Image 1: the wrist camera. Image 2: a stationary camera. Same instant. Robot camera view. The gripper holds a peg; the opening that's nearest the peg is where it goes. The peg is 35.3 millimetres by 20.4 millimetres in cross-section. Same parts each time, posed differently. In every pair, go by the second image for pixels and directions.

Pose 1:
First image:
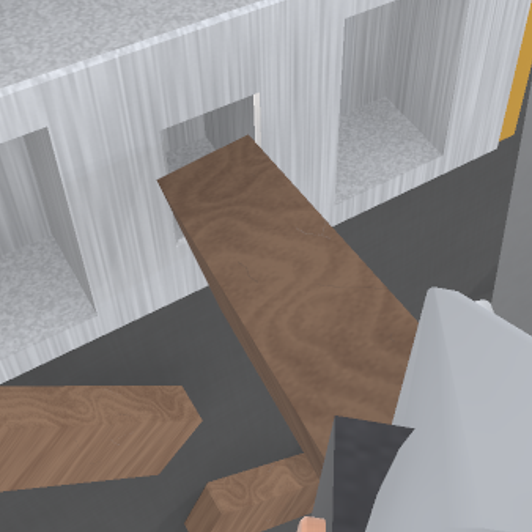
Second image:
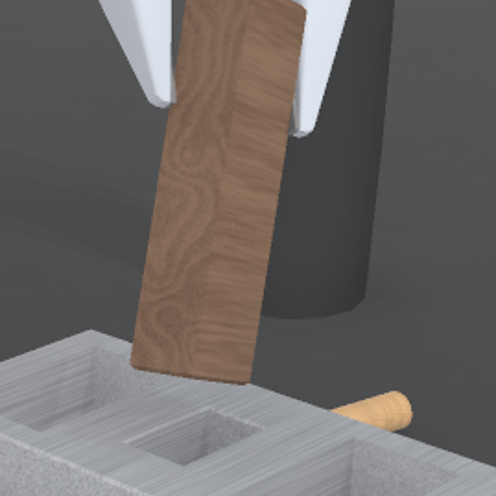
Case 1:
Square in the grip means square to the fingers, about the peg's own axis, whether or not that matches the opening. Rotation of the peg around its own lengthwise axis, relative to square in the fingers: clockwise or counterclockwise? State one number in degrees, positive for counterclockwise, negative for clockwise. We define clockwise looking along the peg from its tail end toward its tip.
31

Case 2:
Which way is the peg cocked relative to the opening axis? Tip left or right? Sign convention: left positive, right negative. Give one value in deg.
7

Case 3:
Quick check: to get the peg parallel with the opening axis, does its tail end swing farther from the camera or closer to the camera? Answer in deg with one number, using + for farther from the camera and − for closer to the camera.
-21

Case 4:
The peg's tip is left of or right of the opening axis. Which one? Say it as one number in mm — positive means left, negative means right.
2.2
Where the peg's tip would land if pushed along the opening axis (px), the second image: [188, 428]

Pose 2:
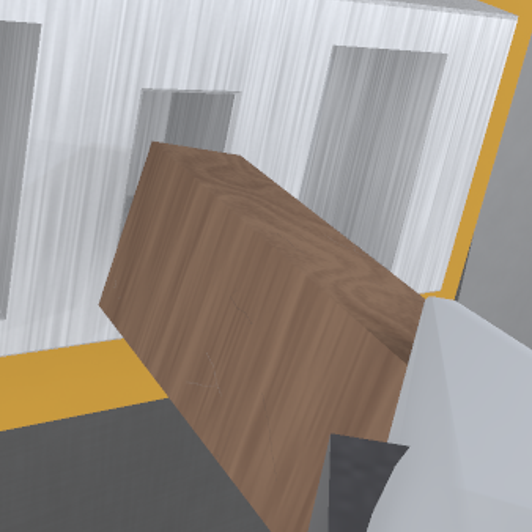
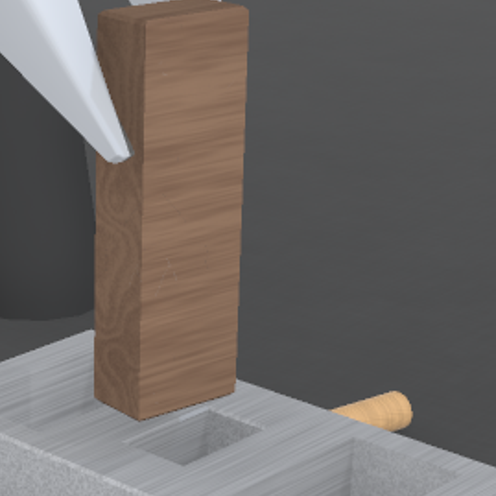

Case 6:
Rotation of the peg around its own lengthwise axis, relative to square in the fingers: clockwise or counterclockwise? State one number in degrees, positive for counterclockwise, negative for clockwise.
-11

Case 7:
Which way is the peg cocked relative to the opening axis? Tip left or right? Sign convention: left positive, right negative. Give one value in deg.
0

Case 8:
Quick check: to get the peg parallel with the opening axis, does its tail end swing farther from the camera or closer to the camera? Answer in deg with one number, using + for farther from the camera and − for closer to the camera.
0

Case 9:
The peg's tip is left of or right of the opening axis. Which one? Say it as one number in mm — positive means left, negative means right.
9.2
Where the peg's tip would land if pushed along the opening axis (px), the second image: [163, 434]

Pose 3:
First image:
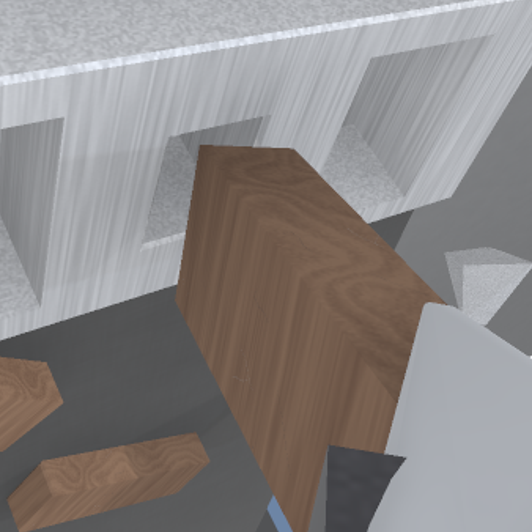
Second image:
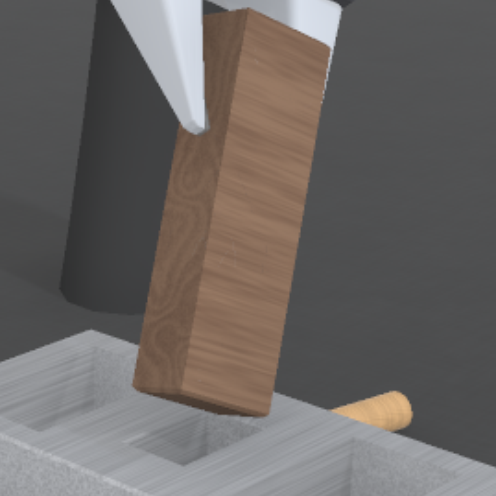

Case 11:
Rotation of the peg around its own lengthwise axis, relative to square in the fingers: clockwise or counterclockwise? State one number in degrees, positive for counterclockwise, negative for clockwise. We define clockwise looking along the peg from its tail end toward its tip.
0

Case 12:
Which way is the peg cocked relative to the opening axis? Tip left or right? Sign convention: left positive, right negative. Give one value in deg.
8

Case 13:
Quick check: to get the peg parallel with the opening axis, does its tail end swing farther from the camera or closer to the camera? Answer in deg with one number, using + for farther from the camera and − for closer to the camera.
-29

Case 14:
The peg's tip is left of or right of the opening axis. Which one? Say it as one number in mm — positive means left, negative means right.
-0.9
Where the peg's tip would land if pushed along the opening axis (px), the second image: [199, 437]

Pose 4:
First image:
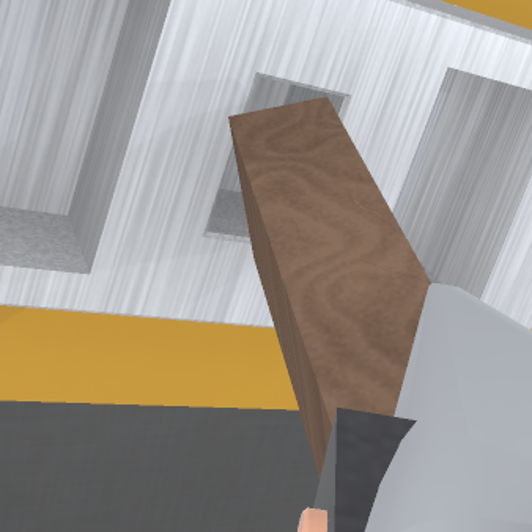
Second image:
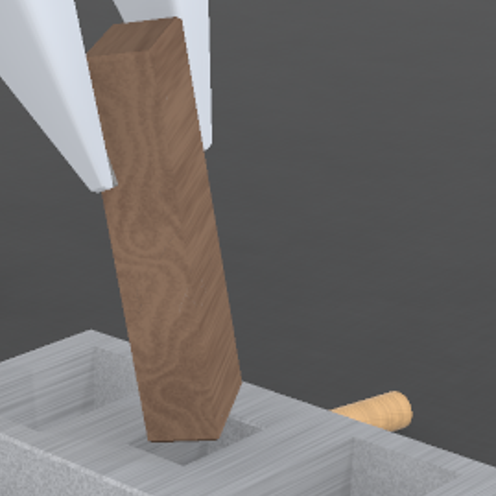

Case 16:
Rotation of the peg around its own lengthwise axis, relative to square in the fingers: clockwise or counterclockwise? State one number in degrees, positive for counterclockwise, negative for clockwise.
19

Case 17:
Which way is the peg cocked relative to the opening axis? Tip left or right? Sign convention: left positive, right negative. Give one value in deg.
-10

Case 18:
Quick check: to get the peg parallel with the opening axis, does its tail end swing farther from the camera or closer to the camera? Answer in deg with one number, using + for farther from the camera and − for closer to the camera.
2

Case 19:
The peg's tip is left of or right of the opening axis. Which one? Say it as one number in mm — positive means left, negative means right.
-0.1
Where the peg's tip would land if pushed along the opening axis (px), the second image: [196, 434]
